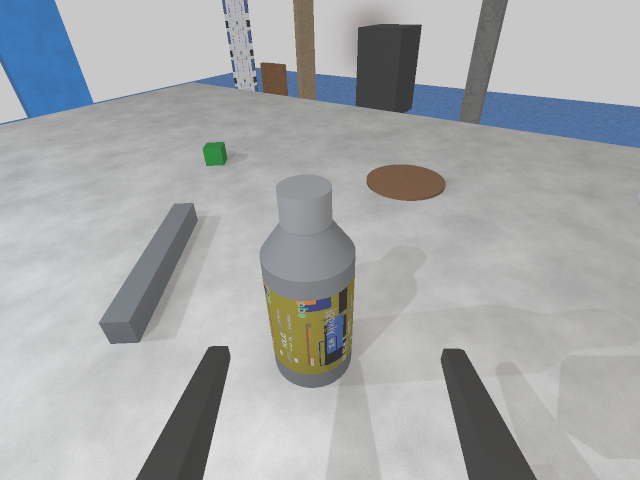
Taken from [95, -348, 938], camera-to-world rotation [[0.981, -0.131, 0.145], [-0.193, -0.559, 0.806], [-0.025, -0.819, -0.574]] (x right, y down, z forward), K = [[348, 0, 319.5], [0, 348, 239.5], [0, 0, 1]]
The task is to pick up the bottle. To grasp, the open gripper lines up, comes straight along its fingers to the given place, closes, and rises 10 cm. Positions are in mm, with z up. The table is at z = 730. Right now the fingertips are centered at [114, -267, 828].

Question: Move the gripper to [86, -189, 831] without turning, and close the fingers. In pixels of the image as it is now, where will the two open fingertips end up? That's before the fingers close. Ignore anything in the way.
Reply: [178, 240] and [325, 240]

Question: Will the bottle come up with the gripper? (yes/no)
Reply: no

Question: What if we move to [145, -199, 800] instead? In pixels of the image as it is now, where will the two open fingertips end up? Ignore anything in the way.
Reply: [292, 279] and [428, 280]

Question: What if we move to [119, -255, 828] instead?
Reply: [243, 325] and [441, 326]
